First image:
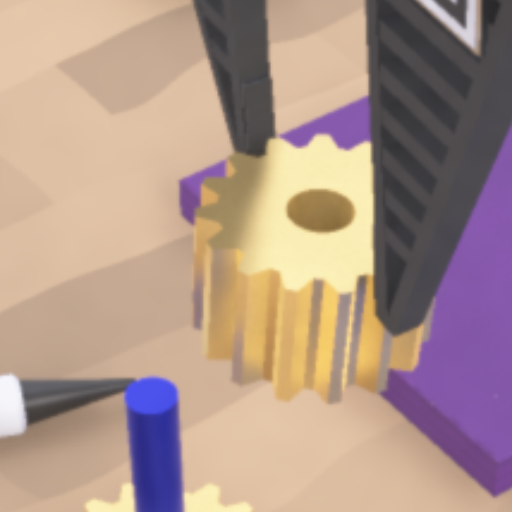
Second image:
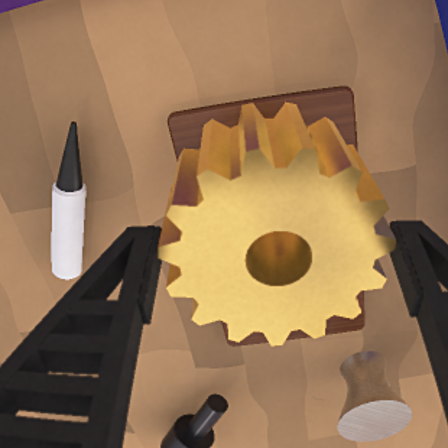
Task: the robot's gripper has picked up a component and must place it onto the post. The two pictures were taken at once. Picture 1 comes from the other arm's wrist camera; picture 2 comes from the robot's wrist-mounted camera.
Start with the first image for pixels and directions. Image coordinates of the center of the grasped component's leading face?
(310, 321)
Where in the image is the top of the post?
(151, 395)
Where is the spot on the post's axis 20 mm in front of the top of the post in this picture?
(143, 290)
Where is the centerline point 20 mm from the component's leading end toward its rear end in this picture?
(320, 215)
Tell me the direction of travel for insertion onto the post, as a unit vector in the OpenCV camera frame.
[0.06, 0.65, 0.76]
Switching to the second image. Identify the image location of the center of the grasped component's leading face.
(268, 194)
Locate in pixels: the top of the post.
(274, 300)
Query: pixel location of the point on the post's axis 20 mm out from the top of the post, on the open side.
(279, 371)
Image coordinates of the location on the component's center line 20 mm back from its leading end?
(278, 256)
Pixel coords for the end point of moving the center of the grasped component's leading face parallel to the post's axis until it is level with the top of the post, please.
(268, 191)
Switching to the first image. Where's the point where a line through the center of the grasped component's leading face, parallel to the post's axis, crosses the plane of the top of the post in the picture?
(310, 328)
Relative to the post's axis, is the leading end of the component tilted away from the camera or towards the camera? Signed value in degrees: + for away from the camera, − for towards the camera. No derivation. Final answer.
0
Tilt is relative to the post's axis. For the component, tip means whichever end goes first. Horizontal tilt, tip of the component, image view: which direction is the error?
Left
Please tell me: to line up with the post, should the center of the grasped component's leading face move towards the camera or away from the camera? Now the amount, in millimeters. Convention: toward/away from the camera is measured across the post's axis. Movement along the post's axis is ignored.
towards, 13.6 mm
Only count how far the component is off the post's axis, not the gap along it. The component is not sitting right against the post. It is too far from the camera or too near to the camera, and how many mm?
Too far from the camera, by 13.6 mm.
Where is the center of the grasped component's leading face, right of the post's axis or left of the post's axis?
right
